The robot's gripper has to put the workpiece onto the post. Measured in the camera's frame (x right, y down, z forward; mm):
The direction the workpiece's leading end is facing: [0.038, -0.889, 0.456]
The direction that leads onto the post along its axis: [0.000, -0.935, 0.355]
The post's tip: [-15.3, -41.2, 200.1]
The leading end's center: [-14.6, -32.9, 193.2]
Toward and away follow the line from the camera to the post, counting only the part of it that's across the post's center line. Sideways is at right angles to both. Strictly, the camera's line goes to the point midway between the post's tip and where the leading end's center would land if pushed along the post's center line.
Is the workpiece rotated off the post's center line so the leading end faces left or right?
Right

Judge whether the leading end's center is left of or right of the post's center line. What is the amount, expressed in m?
0.000 m

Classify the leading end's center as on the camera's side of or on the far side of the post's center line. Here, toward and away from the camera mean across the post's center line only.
Camera's side

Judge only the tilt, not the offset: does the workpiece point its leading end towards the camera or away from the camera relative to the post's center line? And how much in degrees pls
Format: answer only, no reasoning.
Away, 6°
